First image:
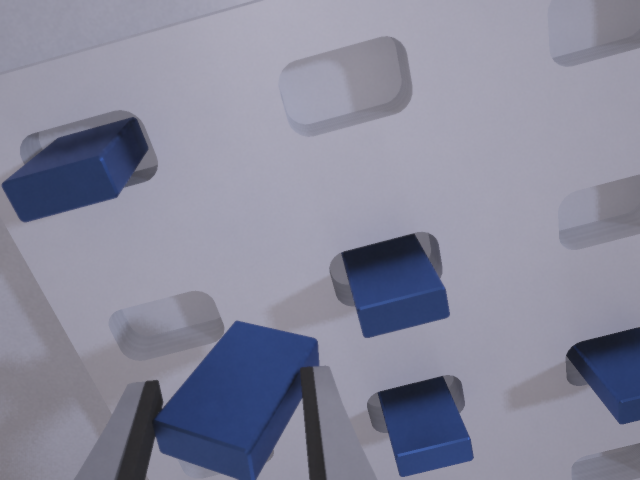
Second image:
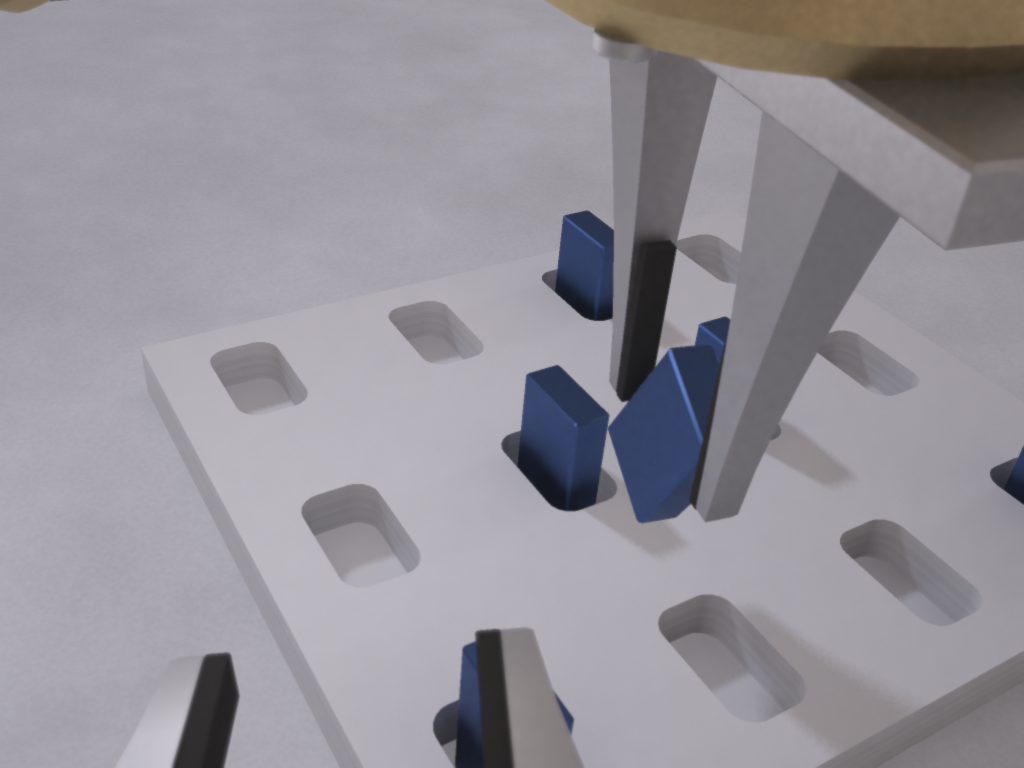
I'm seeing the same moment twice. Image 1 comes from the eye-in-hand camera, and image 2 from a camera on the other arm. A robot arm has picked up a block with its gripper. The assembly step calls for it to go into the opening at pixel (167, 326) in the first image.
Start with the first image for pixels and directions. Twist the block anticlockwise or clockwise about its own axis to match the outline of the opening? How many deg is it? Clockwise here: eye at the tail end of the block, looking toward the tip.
11° anticlockwise

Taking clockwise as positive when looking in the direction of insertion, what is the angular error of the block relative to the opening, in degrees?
11°

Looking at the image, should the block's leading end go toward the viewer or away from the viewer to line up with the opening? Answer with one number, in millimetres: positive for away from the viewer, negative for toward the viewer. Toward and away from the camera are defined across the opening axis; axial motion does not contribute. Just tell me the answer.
10

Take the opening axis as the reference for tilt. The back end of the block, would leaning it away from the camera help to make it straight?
No

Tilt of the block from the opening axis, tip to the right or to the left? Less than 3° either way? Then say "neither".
right

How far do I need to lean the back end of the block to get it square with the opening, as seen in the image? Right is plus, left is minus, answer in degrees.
25°

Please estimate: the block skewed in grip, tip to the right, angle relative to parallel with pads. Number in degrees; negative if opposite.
27

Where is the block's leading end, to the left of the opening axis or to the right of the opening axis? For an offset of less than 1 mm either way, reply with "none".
right

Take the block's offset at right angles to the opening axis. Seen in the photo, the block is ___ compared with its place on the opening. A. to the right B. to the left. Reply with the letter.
A
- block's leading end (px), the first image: (277, 343)
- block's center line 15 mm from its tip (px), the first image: (229, 412)
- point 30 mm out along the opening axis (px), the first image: (131, 455)
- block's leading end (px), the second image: (641, 471)
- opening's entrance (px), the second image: (730, 654)
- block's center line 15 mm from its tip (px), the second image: (686, 423)
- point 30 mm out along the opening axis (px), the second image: (780, 481)
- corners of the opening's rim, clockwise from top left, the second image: (647, 617), (716, 587), (818, 693), (745, 731)
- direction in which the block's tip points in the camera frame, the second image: [-0.26, 0.47, 0.85]
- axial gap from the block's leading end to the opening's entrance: 15 mm
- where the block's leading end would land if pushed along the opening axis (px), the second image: (626, 553)
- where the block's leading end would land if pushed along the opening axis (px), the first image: (275, 291)

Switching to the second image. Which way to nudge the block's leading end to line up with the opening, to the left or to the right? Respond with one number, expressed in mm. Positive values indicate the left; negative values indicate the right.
-17

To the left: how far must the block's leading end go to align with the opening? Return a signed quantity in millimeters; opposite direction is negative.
-17
